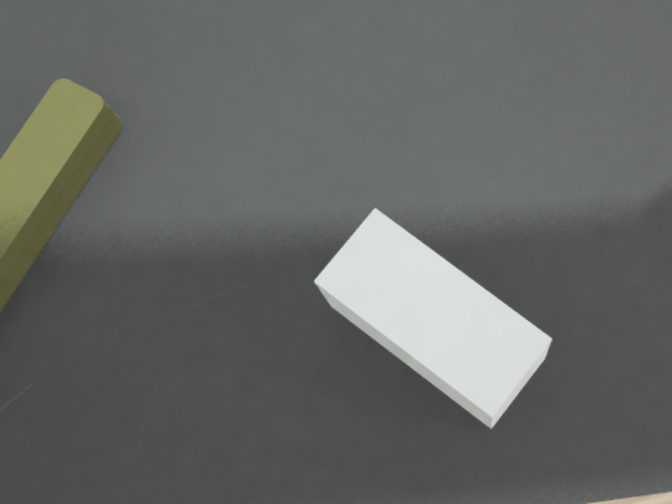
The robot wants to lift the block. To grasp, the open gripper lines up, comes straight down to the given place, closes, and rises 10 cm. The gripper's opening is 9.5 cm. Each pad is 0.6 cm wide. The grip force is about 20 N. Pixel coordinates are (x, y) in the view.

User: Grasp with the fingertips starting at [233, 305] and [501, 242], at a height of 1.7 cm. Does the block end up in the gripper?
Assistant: No.
